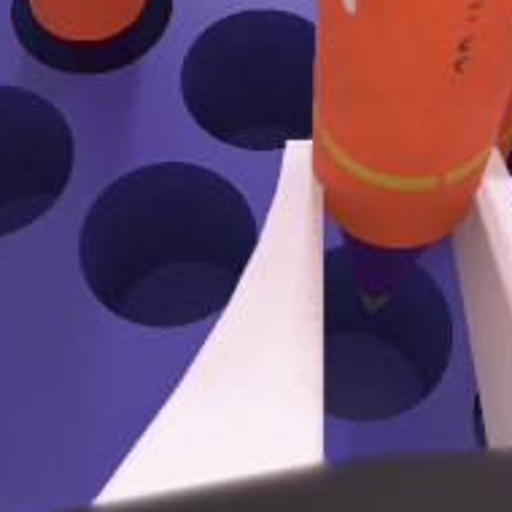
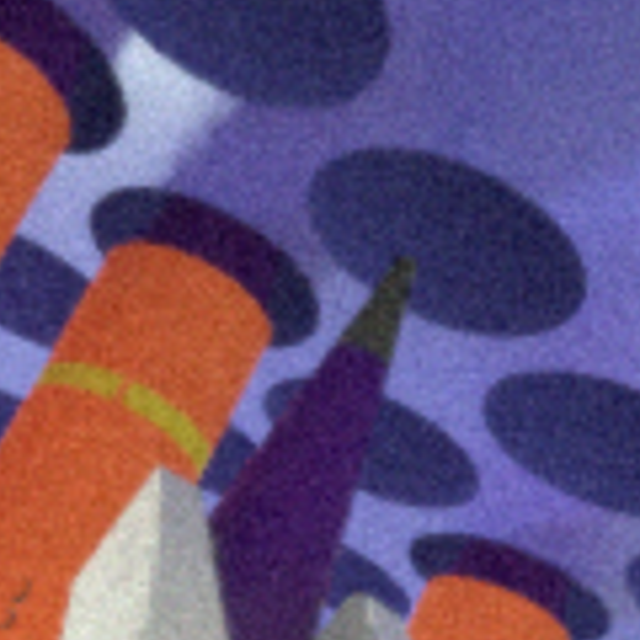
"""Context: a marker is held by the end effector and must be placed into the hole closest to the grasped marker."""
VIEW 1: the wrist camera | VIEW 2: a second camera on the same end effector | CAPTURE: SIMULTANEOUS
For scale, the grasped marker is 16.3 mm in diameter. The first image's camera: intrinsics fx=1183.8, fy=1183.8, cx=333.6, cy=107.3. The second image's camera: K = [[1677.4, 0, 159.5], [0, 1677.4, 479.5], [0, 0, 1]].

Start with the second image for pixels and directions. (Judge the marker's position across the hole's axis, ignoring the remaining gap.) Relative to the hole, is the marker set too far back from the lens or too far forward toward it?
Too far back from the lens, 2.2 mm.
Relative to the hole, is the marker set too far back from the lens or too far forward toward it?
Too far back from the lens, 2.2 mm.
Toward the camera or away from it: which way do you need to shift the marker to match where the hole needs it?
Toward
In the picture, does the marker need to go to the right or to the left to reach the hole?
It needs to go to the right.
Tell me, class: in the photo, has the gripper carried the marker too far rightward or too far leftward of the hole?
It has carried it too far leftward.
